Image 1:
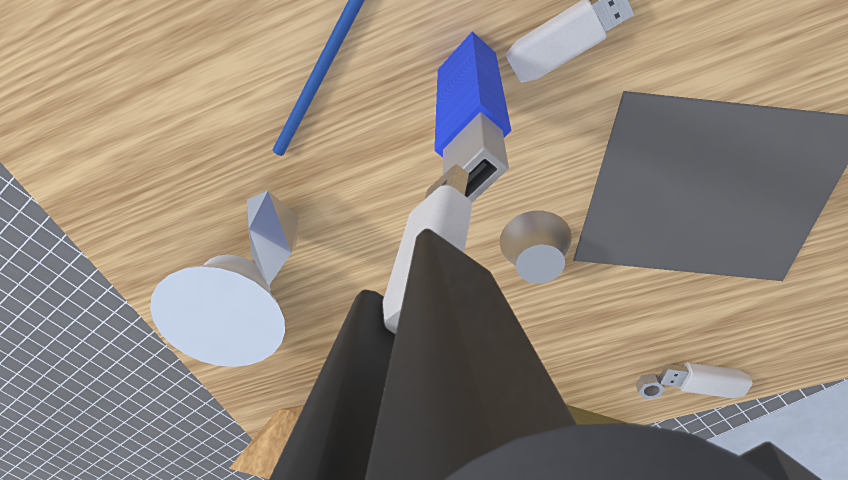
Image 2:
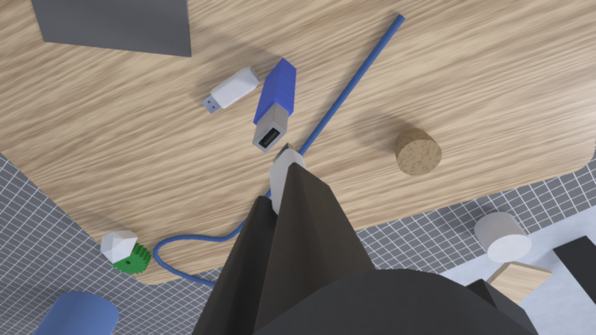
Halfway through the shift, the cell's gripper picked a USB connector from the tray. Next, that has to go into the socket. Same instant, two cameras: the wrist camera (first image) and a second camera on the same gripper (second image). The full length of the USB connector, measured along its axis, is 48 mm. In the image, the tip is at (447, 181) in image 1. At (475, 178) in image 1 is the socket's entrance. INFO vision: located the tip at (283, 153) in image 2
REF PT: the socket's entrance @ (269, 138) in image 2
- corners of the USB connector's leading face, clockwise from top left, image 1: (426, 189), (456, 162), (469, 173), (439, 199)
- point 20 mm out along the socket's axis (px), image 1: (478, 218)
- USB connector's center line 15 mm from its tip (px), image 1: (438, 218)
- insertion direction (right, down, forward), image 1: [0.03, -0.57, 0.82]
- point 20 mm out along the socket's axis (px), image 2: (265, 160)
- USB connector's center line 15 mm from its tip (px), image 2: (286, 167)
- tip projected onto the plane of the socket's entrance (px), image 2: (284, 144)
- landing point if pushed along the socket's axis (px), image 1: (447, 166)

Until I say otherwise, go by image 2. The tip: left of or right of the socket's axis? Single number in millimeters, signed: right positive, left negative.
8.0

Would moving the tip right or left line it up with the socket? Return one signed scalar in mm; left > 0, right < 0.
8.0

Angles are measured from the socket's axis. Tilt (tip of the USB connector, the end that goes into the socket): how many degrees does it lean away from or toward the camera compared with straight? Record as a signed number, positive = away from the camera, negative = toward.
8°

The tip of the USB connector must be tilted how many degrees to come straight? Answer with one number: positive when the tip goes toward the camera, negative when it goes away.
+8°

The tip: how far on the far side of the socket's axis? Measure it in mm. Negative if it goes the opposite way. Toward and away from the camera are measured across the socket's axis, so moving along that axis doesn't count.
2.5

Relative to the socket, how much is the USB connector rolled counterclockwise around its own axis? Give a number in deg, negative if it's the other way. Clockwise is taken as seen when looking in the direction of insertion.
1

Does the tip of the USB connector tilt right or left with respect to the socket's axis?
left

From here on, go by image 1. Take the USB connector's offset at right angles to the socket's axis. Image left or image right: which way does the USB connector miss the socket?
Image left

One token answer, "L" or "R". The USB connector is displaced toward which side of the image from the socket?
L
